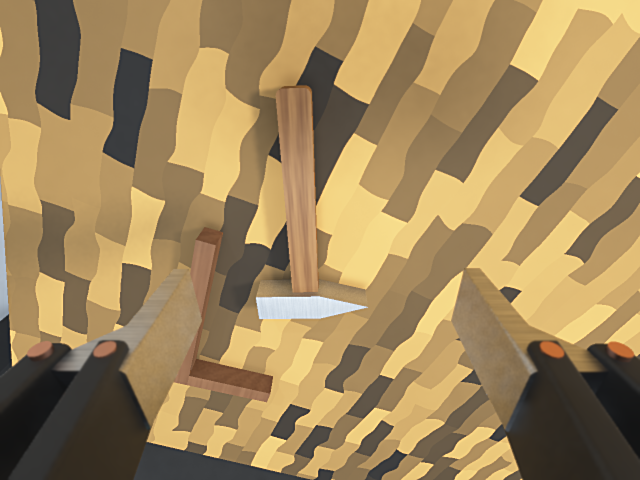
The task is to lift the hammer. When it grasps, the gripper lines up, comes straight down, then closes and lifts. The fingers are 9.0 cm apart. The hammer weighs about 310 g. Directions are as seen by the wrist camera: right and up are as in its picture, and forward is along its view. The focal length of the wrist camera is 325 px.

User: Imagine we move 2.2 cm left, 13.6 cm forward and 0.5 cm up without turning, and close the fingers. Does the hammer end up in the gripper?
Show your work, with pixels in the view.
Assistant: Open fingertips: [234, 258] and [352, 258]
Their height above the table: 1.3 cm
Way in: clear.
The fingers overlap it by 0.4 cm from their tips.
Width at the pads: 2.2 cm
Once gripped, the pads press on it head-on.
Weight: about 310 g
Center of mass: [302, 290], 3.2 cm horizontally from the middle of where it's gripped
The pads can hold that.
Answer: Yes.

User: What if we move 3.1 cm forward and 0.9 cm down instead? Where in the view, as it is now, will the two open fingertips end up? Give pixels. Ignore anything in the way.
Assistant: [223, 305] and [426, 304]

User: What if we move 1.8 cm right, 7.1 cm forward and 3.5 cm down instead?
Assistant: [275, 335] and [435, 335]
